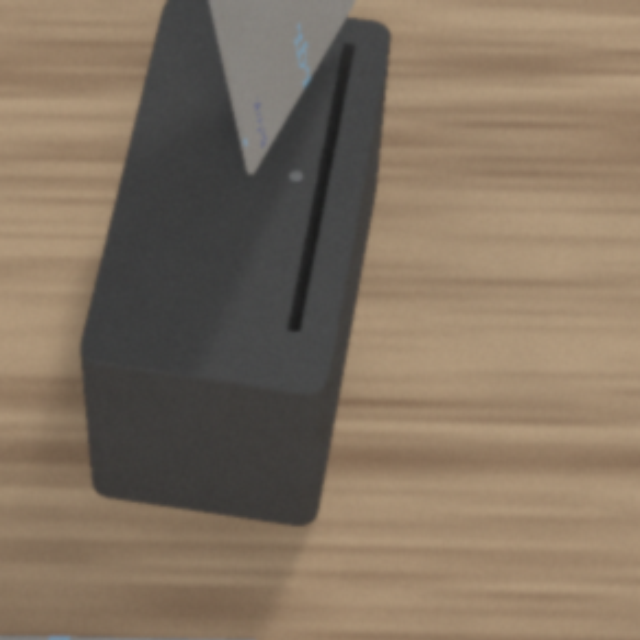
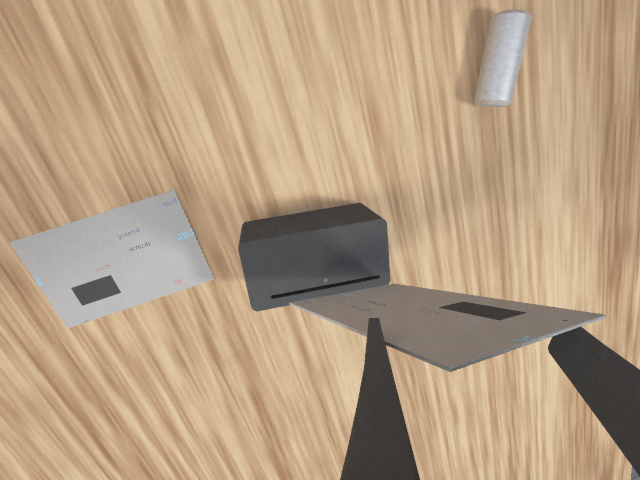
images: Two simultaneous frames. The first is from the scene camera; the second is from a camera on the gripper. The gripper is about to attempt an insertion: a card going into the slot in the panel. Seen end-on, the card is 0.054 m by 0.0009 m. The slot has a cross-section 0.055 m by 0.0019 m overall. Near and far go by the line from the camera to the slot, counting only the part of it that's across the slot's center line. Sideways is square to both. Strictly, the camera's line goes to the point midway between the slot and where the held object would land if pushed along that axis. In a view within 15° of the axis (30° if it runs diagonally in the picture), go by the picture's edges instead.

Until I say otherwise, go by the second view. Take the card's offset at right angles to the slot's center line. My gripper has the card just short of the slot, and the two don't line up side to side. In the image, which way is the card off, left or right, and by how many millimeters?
Right, 6.9 mm
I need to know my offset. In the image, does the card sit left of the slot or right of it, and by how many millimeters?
Right of it, 6.9 mm
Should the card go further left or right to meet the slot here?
left
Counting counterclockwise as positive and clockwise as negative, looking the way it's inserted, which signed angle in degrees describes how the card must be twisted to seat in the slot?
7.4°
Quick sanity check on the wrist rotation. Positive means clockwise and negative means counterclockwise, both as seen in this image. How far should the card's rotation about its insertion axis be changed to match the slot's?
-7.4°
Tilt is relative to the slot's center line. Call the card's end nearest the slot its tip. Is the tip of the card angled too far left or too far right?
Too far left
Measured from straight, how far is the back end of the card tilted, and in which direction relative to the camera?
9.8°, toward the camera
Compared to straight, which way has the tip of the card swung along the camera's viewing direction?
Away from the camera
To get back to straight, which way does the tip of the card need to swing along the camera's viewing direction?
Toward the camera
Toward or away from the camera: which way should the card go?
Away from the camera
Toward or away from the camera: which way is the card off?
Toward the camera
